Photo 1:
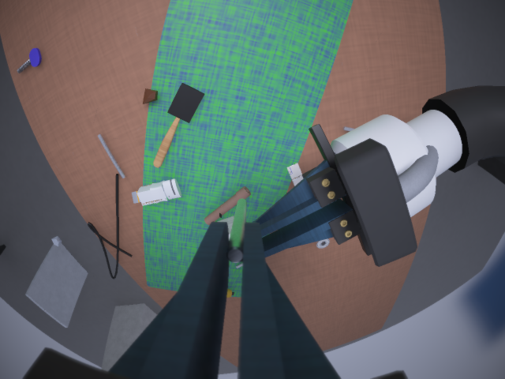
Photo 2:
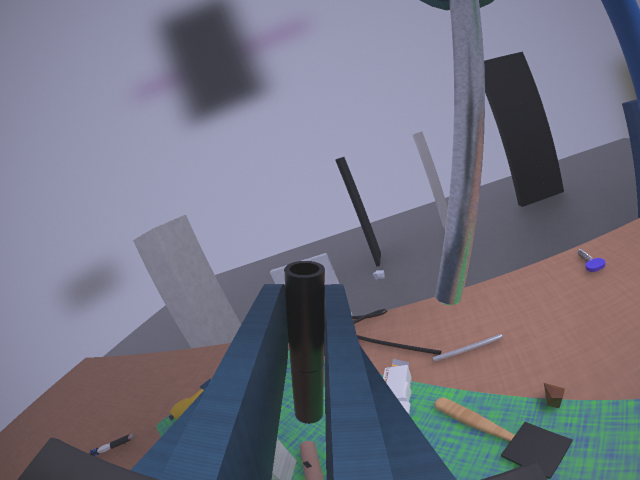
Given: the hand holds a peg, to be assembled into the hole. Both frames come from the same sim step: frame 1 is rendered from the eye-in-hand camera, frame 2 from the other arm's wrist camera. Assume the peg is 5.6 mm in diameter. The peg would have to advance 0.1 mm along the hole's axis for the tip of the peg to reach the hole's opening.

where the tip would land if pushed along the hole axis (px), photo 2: (447, 300)

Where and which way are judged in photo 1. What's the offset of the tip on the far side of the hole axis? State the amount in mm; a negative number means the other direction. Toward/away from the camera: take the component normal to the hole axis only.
-33.6
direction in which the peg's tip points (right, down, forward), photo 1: [-0.01, -0.17, 0.99]
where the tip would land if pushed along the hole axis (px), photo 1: (242, 202)

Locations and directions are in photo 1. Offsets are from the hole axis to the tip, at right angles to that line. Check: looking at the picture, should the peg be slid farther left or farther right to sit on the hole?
Farther right

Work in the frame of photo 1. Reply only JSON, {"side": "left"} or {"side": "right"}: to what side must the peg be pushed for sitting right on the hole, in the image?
{"side": "right"}
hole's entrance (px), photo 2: (304, 268)
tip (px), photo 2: (447, 299)
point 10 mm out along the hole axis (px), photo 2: (303, 228)
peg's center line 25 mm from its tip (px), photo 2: (466, 174)
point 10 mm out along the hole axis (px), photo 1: (242, 262)
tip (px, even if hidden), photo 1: (242, 202)
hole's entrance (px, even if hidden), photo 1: (242, 255)
